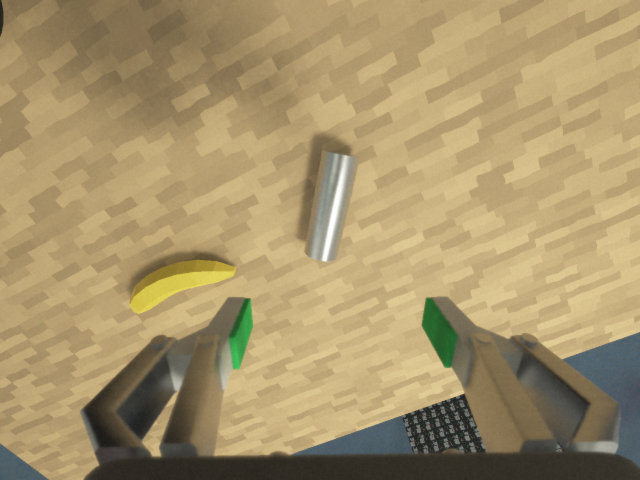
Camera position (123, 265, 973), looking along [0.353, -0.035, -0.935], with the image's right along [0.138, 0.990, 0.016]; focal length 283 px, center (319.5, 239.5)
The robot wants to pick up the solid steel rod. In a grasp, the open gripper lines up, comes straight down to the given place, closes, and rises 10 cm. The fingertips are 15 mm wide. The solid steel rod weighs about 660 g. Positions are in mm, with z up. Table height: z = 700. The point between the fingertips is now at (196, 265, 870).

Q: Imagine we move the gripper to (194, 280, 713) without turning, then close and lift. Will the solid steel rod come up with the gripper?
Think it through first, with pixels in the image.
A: Open fingertips: (301, 209) and (380, 209)
Their height above the table: 13 mm
Way in: clear.
The fingers overlap it by 20 mm from their tips.
Width at the pads: 35 mm
Once gripped, the pads press on it about 5° from head-on.
Weight: about 660 g
Center of mass: (330, 206), 4 mm horizontally from the middle of where it's gripped
The pads can hold that.
Answer: Yes
